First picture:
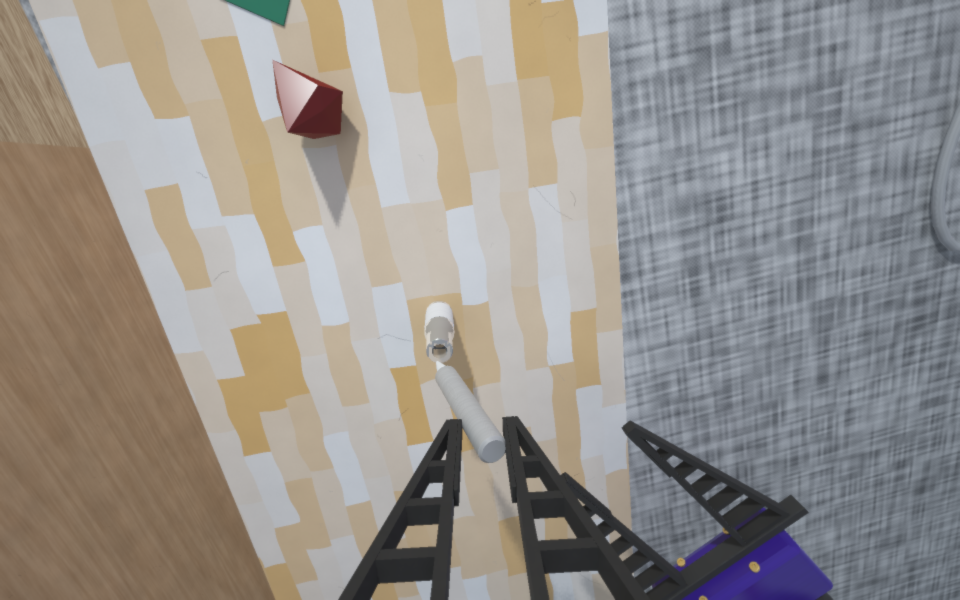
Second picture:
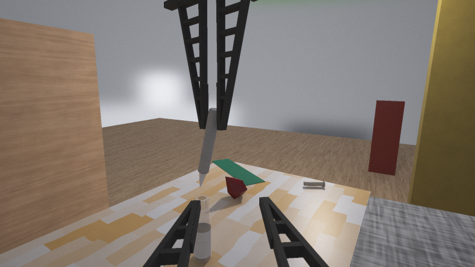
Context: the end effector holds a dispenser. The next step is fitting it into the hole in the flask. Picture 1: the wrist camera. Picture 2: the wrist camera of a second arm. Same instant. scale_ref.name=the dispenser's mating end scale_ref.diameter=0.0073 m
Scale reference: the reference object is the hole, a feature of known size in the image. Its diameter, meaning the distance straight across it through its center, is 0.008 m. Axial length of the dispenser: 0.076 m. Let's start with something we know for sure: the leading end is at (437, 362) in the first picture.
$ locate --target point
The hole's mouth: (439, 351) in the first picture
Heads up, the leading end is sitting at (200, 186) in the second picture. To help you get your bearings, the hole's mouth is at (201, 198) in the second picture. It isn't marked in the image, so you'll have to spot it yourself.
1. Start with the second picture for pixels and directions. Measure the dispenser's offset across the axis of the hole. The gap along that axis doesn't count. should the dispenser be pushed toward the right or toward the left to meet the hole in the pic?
toward the right
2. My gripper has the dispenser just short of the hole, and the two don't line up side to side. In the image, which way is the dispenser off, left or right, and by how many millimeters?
Left, 1.3 mm
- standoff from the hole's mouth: 11.9 mm
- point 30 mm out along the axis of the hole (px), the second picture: (201, 167)
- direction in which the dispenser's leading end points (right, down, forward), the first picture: [-0.36, -0.26, 0.90]
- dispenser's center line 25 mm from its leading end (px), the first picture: (451, 384)
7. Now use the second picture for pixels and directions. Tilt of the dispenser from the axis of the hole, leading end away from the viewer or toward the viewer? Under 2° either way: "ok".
away
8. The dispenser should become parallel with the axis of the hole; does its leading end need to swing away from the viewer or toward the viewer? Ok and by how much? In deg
10° toward
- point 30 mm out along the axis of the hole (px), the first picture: (439, 378)
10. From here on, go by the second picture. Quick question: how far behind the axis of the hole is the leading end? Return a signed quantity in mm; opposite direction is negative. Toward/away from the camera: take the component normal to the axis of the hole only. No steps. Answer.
0.4
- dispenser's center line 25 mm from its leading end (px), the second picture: (204, 162)
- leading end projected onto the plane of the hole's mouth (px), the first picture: (437, 352)
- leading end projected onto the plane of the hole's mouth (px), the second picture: (200, 197)
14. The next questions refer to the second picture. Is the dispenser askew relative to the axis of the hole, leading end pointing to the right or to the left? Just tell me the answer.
left
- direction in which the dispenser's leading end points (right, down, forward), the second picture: [-0.21, 0.92, 0.33]
